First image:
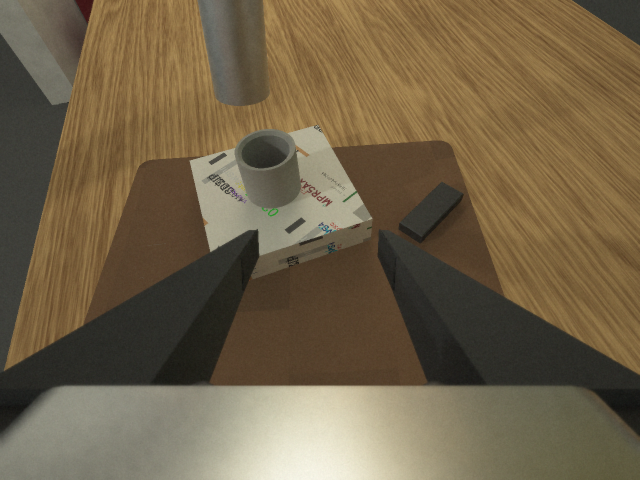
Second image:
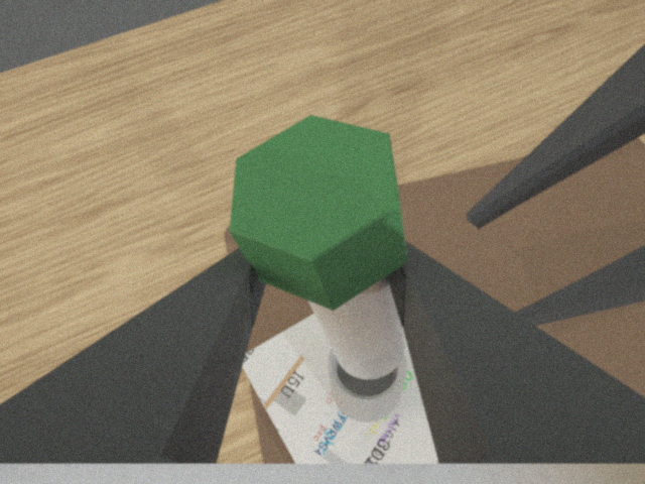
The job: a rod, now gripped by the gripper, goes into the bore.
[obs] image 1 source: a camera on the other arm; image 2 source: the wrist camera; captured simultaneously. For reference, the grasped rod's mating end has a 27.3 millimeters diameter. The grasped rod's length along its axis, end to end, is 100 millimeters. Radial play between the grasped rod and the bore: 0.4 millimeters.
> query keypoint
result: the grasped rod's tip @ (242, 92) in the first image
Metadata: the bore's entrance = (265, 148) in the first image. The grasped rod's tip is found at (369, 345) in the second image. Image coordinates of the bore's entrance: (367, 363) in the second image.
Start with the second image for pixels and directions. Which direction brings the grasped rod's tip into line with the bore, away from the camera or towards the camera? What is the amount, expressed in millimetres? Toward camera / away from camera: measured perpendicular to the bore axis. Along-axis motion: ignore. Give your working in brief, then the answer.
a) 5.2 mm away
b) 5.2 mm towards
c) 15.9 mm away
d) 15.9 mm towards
The second image: tip at (369, 345), bore at (367, 363)
The first image: tip at (242, 92), bore at (265, 148)
Let g be the gap along the axis, d the offset away from the second image's camera, and s the offset to the right in the second image
s ≈ 0.7 mm
In the second image it looks 7.1 mm out along the axis: 0.33 g + 0.94 d = 7.1
In the first image it looks 28.8 mm out along the axis: 0.76 g - 0.32 d - 0.56 s = 28.8
Solving: g = 36.2 mm, d = -5.2 mm
Answer: a
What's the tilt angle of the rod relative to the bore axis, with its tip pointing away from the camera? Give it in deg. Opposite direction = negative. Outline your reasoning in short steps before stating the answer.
Tip at (369, 345)
50 mm back along its center line: (347, 281)
If it were straight, that would be at (372, 286)
The difference has a component of 4.0 px away from the camera
At about 2.85 px/mm, that's 4.0 / 2.85 = 1.4 mm
Its rear end leans asin(1.4 / 50) = 2° that way, so its tip points towards the camera
Answer: -2
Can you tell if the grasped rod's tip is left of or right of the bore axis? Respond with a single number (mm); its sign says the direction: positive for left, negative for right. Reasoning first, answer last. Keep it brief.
Tip at (369, 345), bore at (367, 363)
Gap along the axis ≈ 36.1 mm
Pushed straight in, it lands at (368, 375)
Its miss has a component of 1.5 px right
Scale that way ≈ 2.26 px/mm
Offset = 1.5 / 2.26 = 0.7 mm
Answer: -0.7
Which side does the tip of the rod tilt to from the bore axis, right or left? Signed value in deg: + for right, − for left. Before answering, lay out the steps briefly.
Tip at (369, 345)
50 mm back along its center line: (347, 281)
If it were straight, that would be at (372, 286)
The difference has a component of 26.1 px left
At about 3.2 px/mm, that's 26.1 / 3.2 = 8.2 mm
Its rear end leans asin(8.2 / 50) = 9° that way, so its tip points right
Answer: 9
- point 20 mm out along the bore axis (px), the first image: (258, 120)
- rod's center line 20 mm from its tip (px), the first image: (237, 51)
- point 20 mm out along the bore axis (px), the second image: (367, 347)
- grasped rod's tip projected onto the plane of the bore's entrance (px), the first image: (256, 148)
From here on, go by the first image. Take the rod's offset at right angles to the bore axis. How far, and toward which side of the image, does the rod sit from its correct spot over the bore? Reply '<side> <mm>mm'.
left 4.8mm
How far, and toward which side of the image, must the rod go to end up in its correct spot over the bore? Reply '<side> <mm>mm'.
right 4.8mm
